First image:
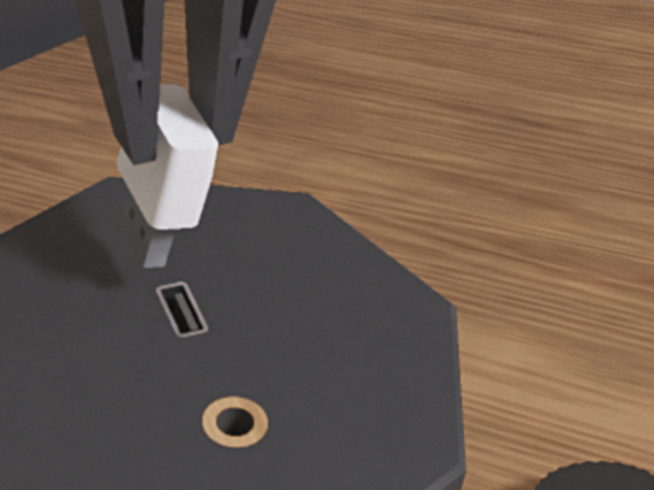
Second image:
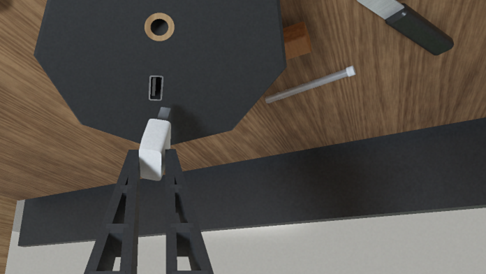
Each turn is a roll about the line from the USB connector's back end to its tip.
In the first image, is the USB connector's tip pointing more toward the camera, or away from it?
Away

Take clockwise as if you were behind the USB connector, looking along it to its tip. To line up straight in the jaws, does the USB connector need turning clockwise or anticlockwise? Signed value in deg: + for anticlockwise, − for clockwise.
1
